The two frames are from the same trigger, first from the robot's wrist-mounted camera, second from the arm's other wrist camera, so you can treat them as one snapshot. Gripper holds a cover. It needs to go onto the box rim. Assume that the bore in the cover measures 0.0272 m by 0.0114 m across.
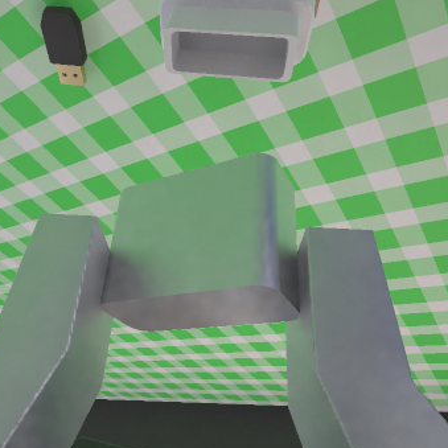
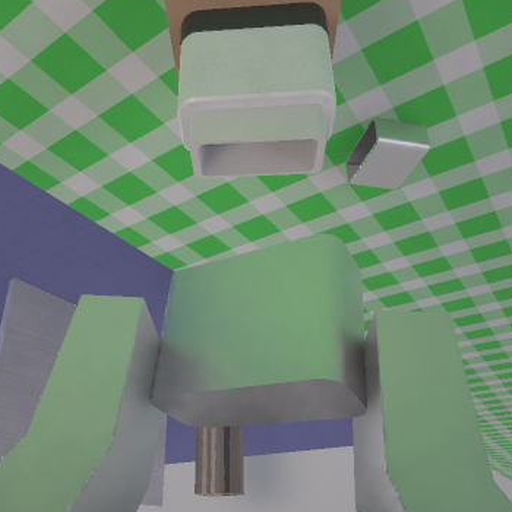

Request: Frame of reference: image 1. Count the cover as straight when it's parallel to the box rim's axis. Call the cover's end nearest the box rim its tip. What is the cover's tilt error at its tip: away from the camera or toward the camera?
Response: The tip is off by 5° toward the camera.

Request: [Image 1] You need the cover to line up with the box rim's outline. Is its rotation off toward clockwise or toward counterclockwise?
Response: It's off toward counterclockwise.

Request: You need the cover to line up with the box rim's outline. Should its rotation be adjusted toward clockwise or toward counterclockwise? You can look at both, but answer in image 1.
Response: It should be adjusted toward clockwise.

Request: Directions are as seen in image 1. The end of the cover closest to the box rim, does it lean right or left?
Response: It leans left.

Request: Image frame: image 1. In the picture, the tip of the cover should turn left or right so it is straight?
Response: right

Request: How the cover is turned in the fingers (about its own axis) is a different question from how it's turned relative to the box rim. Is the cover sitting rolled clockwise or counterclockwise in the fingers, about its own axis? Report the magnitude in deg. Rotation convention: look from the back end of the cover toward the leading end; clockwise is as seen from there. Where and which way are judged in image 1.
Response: Counterclockwise, 26 degrees

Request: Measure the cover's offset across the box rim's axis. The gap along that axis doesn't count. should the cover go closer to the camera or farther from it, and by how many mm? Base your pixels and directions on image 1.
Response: closer to the camera, 7.2 mm

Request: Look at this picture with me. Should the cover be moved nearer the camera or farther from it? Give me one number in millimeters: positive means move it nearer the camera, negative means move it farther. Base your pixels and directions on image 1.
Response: +7.2 mm

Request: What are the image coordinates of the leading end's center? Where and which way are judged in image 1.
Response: (203, 192)

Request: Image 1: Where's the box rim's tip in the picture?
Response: (227, 55)

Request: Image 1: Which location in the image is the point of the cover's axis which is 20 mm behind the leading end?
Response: (195, 297)

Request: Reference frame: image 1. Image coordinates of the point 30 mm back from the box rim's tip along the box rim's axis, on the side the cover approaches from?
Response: (205, 160)

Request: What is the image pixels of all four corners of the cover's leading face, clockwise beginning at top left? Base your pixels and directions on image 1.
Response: (114, 189), (270, 147), (299, 195), (153, 225)

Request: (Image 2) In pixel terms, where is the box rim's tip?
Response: (257, 158)

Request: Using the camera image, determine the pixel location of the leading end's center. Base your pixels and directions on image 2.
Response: (262, 275)

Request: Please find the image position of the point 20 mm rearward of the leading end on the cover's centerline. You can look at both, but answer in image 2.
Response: (254, 391)

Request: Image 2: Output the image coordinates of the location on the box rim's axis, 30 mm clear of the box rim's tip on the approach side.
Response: (262, 290)

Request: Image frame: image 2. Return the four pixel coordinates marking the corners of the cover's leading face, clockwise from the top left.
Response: (164, 272), (335, 227), (366, 279), (208, 311)

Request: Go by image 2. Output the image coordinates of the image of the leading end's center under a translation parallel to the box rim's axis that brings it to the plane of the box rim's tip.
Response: (257, 132)

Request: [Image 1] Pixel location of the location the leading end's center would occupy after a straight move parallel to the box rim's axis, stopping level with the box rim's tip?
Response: (225, 84)
